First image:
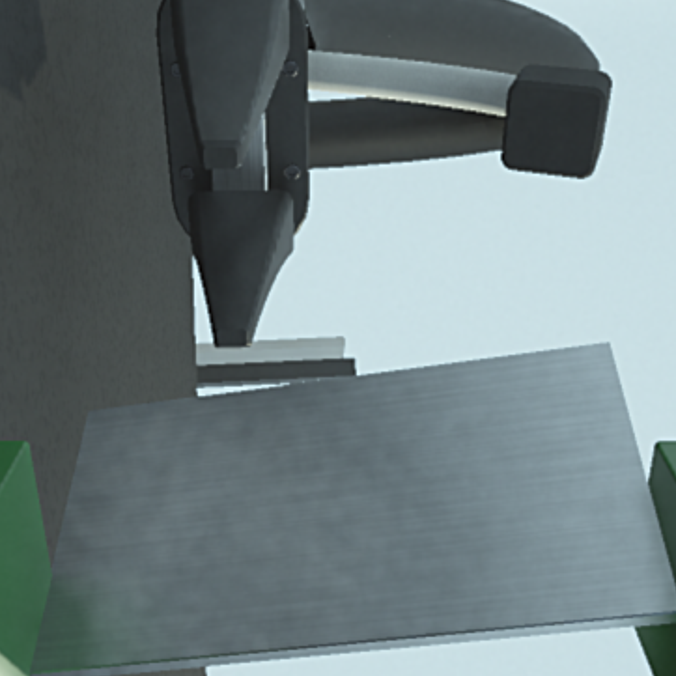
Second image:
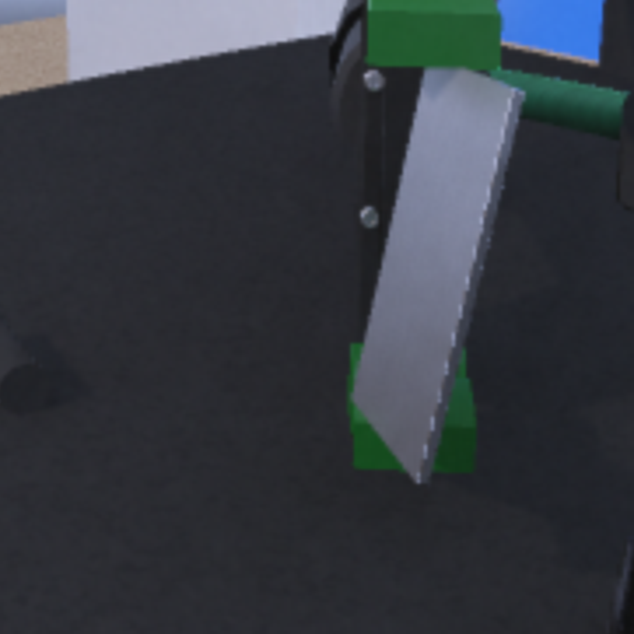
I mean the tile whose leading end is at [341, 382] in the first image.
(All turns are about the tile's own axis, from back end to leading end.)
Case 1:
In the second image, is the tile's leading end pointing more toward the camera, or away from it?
toward
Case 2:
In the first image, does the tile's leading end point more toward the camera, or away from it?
away
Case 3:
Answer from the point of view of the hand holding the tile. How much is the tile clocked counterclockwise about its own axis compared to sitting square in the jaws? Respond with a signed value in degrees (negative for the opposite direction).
11
